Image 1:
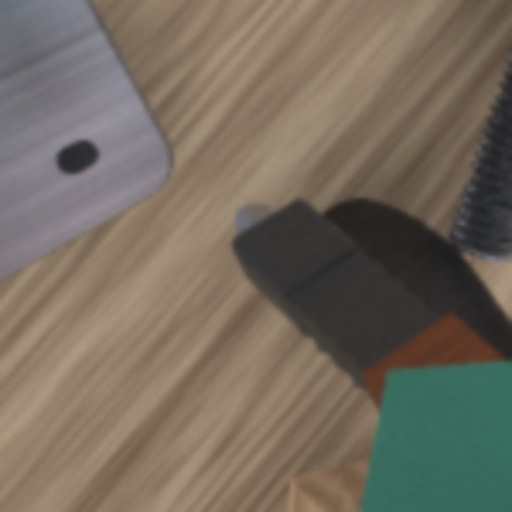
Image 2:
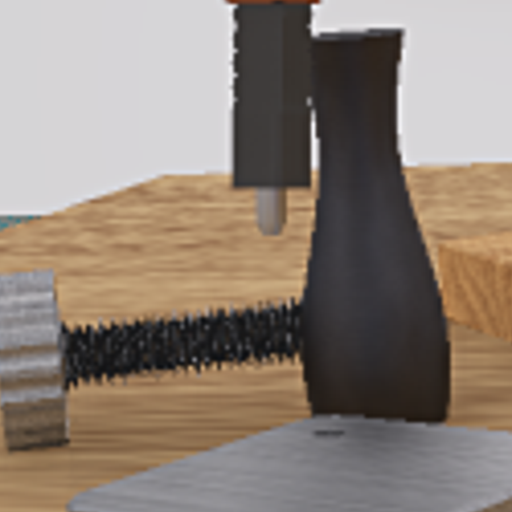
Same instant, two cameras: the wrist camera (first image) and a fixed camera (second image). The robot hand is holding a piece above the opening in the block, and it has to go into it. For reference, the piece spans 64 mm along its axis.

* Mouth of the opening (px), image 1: [77, 157]
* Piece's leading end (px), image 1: [246, 212]
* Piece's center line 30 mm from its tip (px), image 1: [397, 351]
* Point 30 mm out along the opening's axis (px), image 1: [180, 251]
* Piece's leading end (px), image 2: [270, 234]
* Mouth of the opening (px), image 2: [328, 433]
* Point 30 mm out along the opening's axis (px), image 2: [310, 226]
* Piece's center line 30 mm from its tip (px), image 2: [272, 26]
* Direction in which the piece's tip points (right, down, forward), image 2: [-0.01, 1.00, -0.03]
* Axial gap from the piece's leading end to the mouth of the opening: 28 mm
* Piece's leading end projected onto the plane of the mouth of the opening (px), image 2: [288, 426]
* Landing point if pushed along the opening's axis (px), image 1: [145, 130]

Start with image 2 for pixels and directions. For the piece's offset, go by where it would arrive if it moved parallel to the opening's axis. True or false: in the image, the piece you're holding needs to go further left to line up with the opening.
False

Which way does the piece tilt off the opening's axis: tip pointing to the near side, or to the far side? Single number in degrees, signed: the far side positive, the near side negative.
-6.4

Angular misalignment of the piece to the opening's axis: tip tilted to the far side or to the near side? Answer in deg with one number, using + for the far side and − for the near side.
-6.4

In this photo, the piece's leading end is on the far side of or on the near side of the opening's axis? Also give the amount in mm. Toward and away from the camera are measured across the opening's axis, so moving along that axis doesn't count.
Far side, 7 mm

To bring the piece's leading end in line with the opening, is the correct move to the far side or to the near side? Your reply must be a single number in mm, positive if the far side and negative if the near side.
-7
